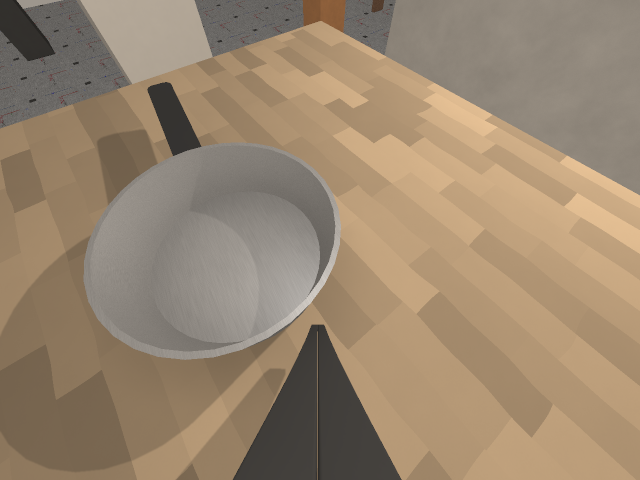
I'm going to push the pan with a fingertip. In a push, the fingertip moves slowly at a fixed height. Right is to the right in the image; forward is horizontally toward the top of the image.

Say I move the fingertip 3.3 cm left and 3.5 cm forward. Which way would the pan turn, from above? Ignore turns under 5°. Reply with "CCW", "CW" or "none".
none

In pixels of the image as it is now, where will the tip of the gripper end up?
[269, 273]

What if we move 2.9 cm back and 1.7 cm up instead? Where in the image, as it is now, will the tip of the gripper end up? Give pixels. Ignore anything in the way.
[317, 384]

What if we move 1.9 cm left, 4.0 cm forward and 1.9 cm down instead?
[293, 277]

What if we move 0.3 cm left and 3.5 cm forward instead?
[313, 273]

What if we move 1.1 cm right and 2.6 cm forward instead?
[335, 287]
